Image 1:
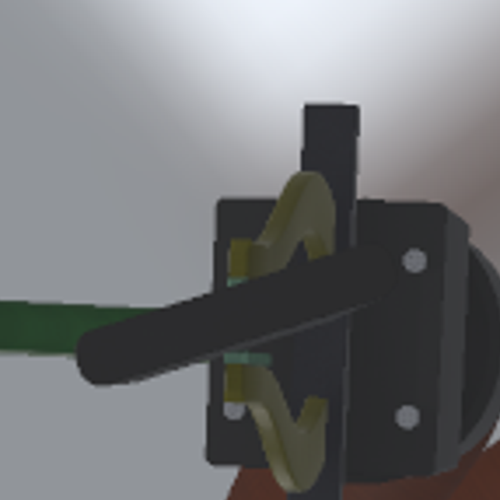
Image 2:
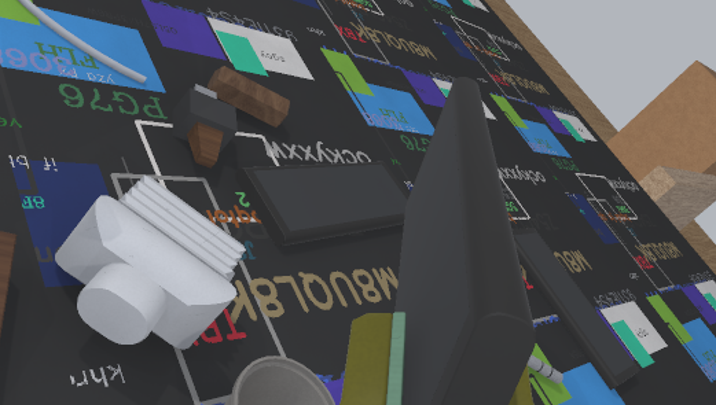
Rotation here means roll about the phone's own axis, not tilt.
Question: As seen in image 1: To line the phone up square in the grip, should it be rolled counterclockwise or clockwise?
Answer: Clockwise
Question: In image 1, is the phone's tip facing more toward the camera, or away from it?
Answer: Toward
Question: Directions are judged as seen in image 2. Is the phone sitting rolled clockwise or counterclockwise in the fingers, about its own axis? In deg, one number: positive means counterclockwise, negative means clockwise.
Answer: -20
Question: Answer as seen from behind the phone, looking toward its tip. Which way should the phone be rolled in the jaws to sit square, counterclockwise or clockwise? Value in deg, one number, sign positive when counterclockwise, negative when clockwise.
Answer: 20
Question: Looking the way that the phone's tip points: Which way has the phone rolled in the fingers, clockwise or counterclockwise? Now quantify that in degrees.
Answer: Clockwise, 20°
